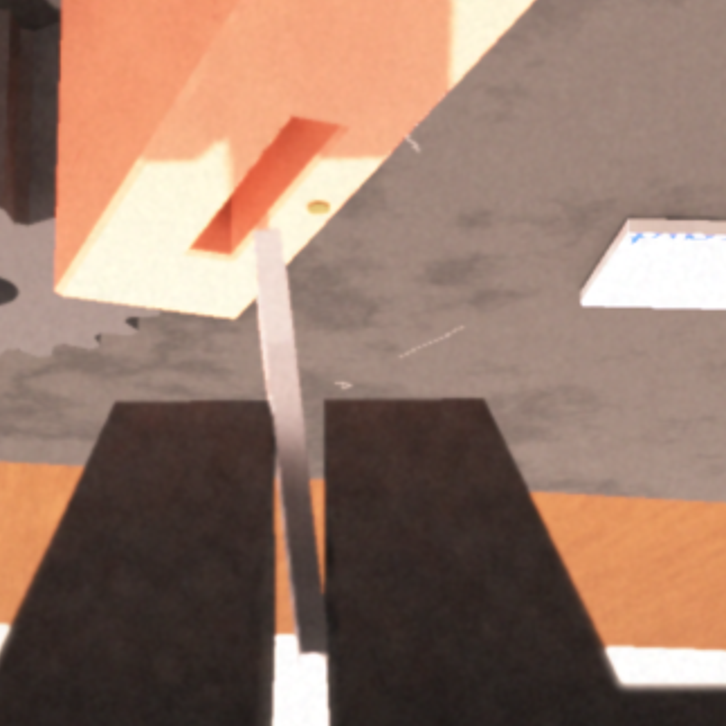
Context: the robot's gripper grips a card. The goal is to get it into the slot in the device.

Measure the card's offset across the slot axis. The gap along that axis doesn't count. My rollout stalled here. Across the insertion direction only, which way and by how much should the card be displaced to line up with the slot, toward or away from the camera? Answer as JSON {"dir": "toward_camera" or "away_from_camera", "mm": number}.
{"dir": "away_from_camera", "mm": 2.3}
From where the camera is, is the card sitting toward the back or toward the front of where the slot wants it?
front
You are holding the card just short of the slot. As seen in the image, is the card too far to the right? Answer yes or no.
Yes
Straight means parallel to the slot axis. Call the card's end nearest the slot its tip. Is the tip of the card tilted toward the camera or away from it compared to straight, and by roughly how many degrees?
Toward the camera, 6°
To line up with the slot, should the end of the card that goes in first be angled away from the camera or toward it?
away
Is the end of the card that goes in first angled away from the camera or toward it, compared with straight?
toward
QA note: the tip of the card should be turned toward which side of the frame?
Right
